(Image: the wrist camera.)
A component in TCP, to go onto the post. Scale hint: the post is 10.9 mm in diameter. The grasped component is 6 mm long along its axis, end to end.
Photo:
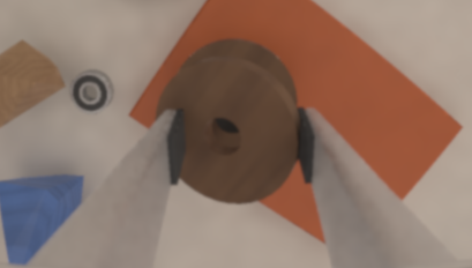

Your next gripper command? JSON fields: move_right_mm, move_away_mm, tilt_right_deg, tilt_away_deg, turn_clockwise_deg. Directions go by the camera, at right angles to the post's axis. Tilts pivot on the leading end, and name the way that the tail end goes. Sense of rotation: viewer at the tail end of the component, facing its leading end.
{"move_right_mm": 0.8, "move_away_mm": -1.5, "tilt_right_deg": 21, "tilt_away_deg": -5, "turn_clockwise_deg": 0}
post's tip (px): x=232, y=116
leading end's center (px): x=229, y=129
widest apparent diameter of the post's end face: 35 px
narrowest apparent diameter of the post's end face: 34 px
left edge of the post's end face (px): x=215, y=116
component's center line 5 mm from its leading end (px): x=223, y=135
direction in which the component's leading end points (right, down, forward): [0.36, -0.36, 0.86]
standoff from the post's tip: 7.9 mm
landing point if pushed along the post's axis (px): x=230, y=121
